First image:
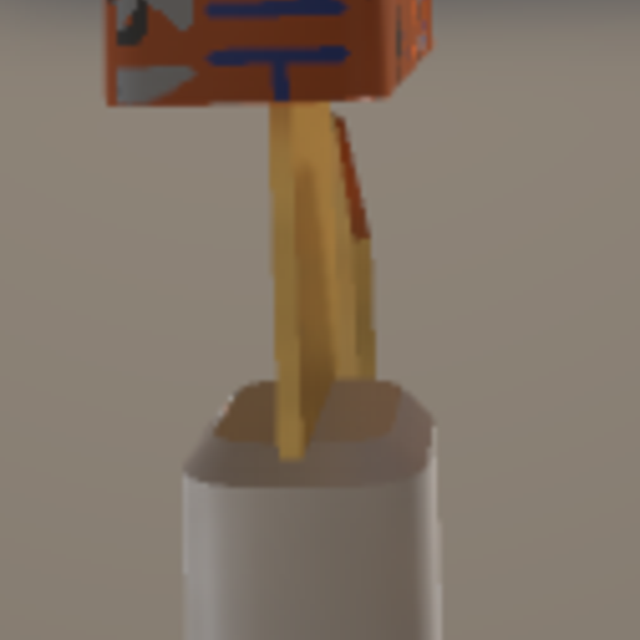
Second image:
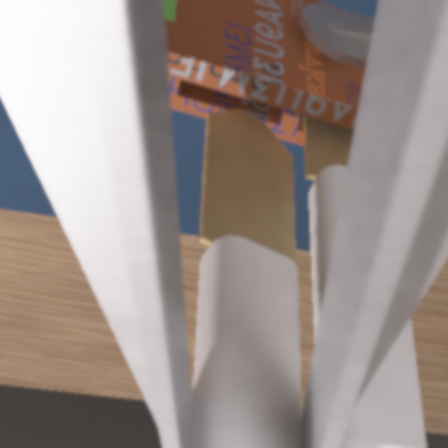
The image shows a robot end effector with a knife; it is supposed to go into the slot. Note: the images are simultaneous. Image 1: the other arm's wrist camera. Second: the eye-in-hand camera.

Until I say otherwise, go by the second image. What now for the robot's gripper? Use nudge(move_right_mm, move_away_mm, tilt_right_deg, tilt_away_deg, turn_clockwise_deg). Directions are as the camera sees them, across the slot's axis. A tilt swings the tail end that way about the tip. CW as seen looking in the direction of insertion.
nudge(-5.3, -0.9, 0, 0, -13)
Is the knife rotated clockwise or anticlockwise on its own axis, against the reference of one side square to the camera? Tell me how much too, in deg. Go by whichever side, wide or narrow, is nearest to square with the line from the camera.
clockwise, 30 degrees
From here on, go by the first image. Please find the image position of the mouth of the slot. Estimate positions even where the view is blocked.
(343,59)
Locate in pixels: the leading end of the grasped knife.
(332,114)
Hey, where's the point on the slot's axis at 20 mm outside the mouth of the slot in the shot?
(352,311)
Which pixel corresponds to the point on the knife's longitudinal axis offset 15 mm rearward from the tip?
(338,310)
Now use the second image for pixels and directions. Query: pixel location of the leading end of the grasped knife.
(251,116)
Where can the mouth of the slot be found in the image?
(231,102)
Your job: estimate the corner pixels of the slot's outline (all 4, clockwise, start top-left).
(180,79), (285,110), (279,125), (176,95)
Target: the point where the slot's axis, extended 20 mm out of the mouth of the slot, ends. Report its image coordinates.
(229,154)
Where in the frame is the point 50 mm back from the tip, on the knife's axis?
(249,259)
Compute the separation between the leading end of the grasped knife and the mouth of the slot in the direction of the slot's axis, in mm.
4 mm
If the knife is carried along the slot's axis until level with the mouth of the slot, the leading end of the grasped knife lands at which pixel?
(251,106)
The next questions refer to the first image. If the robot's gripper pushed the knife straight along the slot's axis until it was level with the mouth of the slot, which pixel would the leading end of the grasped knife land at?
(330,62)
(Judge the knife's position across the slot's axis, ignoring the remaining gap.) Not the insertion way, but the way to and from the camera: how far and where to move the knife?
5 mm farther from the camera
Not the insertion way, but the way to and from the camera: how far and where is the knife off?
5 mm too close to the camera
